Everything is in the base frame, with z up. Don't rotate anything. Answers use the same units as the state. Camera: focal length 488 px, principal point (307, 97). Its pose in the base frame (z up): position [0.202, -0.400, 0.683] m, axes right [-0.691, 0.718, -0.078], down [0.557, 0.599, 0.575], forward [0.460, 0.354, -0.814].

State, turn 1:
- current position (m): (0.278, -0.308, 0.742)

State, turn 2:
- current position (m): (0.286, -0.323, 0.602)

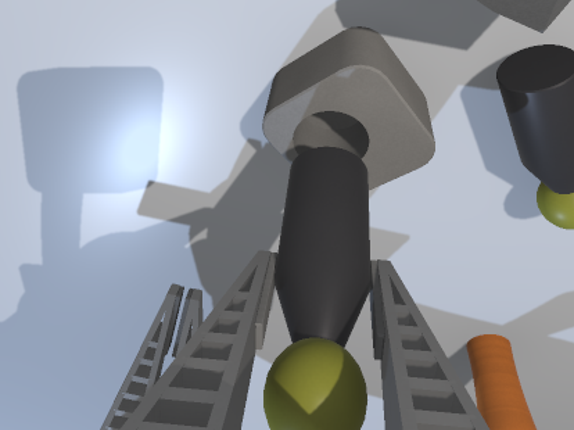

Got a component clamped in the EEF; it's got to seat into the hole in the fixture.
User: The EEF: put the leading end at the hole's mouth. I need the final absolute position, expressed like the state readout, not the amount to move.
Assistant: (0.283, -0.326, 0.591)
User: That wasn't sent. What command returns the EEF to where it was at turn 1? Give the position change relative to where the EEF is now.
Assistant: (-0.008, 0.015, 0.140)
